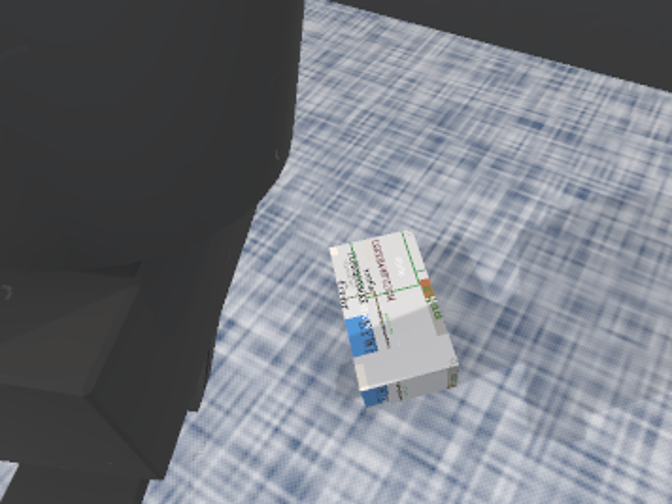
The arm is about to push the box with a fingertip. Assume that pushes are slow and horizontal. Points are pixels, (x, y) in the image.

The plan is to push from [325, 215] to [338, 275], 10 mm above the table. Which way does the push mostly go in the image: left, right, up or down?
down

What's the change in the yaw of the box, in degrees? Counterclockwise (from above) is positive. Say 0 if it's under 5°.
8
